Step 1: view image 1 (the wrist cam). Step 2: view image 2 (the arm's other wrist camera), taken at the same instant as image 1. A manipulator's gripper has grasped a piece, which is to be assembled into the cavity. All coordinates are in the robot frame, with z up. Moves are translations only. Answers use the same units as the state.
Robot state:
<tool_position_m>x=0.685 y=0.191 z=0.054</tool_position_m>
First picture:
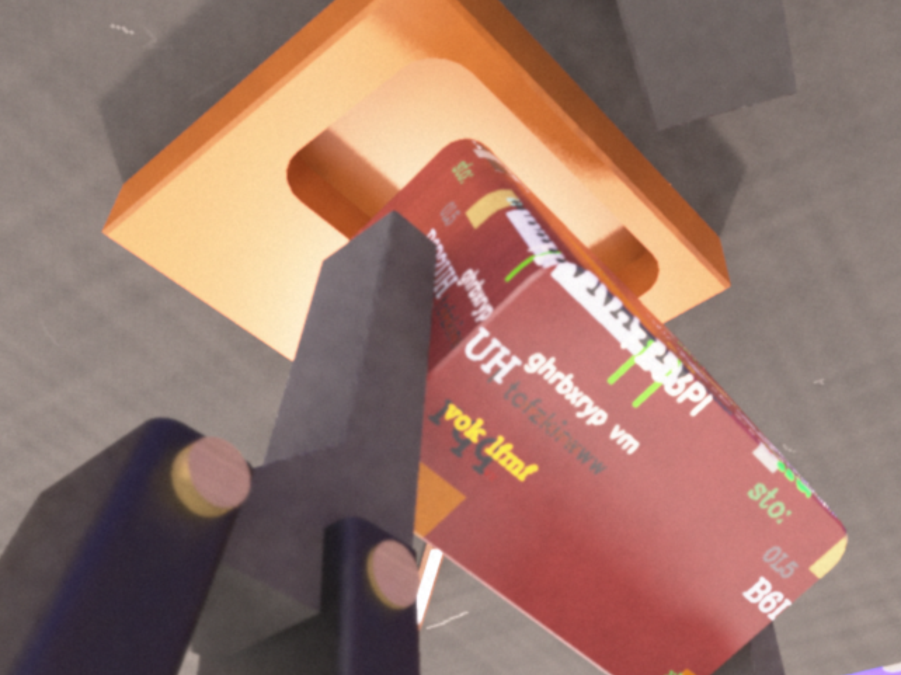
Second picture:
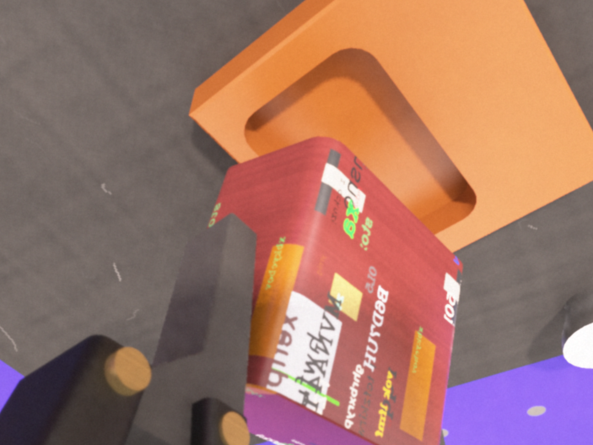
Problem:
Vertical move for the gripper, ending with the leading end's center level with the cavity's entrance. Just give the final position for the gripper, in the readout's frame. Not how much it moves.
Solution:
x=0.685 y=0.191 z=0.034

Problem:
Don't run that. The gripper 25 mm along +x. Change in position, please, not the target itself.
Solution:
x=0.025 y=0.000 z=0.000
